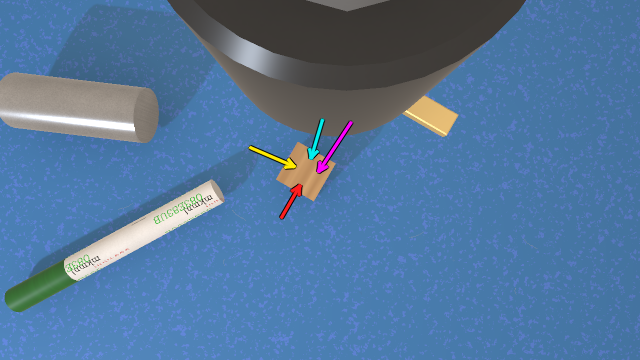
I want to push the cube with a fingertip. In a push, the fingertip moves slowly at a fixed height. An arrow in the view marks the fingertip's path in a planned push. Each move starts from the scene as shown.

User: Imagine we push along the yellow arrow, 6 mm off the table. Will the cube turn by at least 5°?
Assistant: No.

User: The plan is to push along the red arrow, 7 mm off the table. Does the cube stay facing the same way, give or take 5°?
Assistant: Yes

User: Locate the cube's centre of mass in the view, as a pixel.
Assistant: [306, 172]
